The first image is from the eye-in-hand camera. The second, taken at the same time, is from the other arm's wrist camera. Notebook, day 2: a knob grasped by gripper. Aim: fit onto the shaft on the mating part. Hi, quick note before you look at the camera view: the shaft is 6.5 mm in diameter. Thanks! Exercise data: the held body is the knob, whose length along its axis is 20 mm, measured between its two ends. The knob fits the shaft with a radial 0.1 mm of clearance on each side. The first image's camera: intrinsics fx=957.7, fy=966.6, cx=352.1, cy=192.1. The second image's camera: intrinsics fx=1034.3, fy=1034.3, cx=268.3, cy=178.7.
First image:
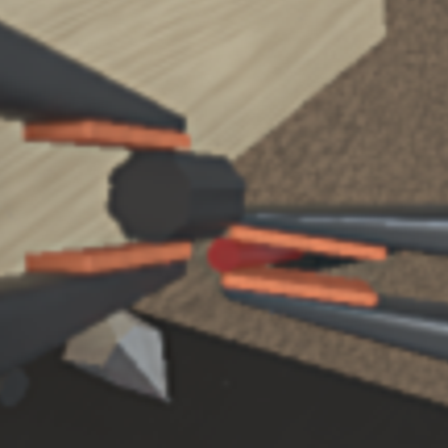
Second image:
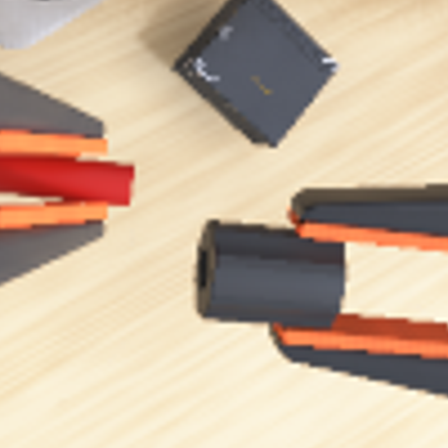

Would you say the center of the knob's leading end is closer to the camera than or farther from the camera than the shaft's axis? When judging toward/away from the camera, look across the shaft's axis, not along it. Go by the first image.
Closer
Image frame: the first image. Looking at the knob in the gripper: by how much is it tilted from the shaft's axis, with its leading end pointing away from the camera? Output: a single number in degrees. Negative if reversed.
-1
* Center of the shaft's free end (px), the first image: (223, 255)
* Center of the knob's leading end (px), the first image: (208, 195)
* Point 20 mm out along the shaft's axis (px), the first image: (172, 262)
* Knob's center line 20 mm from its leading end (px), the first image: (149, 196)
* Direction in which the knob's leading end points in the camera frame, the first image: [0.32, 0.00, 0.95]
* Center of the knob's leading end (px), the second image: (203, 269)
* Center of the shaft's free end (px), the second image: (130, 185)
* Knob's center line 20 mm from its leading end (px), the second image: (327, 279)
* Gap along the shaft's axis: 12.4 mm
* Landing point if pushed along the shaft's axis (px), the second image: (122, 262)
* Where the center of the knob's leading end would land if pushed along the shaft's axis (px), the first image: (237, 195)
